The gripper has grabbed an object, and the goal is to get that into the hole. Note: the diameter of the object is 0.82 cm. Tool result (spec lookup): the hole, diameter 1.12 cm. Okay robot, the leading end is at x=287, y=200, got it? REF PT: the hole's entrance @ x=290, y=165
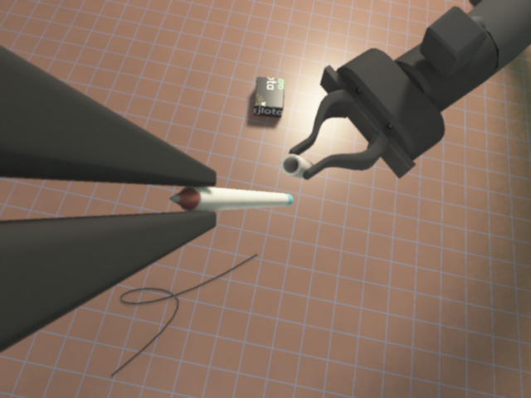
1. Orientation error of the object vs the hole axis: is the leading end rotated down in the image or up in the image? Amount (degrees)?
0.8° down

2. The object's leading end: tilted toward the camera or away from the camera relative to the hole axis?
away

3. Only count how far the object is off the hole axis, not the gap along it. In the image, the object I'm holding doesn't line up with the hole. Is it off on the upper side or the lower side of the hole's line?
lower

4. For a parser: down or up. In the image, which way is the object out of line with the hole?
down
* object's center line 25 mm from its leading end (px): x=277, y=200
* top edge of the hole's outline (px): x=292, y=156
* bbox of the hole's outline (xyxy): [283, 156, 298, 173]
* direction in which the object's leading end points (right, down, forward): [0.28, 0.01, 0.96]
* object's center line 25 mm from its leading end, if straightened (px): x=275, y=200
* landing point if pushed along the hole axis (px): x=290, y=200
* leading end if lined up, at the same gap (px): x=288, y=164
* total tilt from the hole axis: 3.7°
